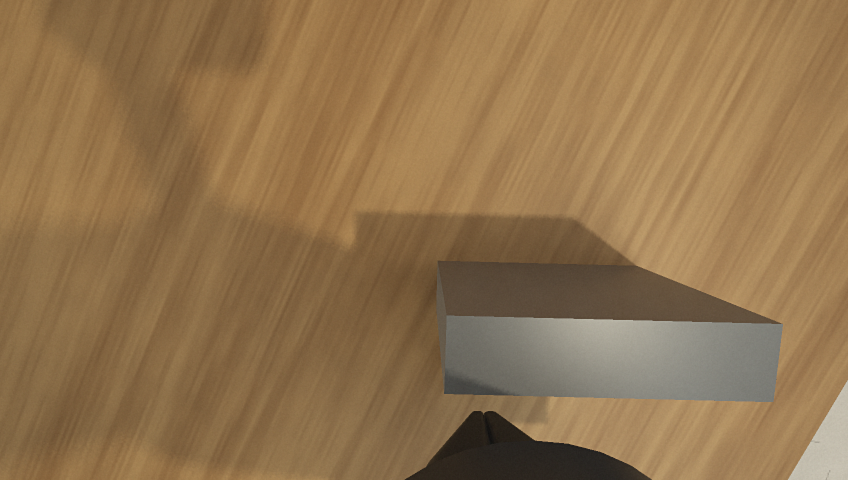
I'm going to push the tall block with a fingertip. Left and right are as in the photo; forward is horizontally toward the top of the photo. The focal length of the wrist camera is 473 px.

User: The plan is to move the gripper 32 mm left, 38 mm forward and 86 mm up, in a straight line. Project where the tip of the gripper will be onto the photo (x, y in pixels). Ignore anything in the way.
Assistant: [306, 475]

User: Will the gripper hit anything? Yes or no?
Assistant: No

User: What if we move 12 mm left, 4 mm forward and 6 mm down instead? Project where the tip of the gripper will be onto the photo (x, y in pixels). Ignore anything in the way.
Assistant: [444, 396]
